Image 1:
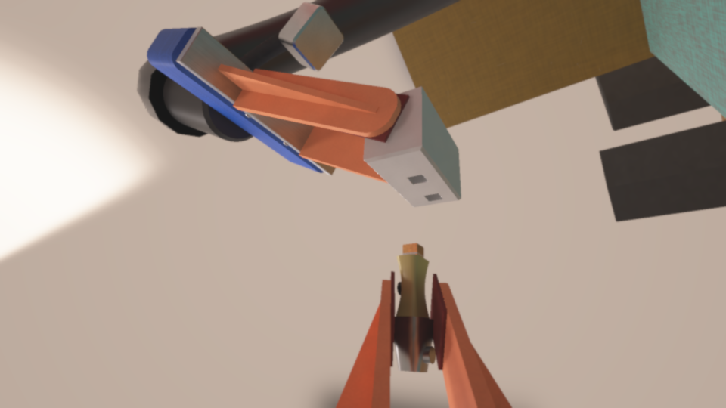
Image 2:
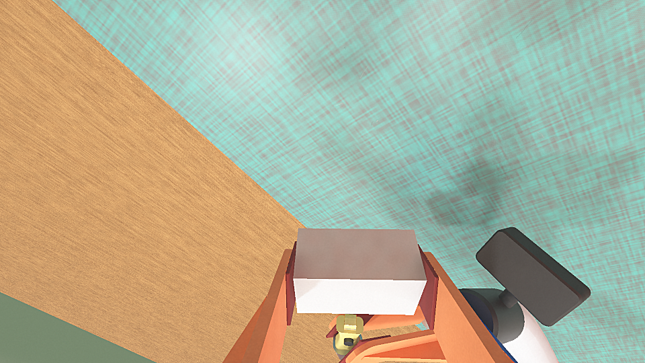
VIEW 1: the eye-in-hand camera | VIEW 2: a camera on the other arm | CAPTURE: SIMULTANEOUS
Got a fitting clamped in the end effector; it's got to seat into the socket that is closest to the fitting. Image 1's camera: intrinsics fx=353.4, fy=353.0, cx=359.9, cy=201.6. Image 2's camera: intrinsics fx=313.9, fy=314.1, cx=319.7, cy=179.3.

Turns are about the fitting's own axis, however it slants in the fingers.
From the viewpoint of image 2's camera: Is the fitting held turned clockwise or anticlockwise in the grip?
clockwise
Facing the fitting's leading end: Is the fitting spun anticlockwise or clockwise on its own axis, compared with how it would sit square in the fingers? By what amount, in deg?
31° clockwise
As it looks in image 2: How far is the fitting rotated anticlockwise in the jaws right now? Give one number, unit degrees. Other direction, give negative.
-31
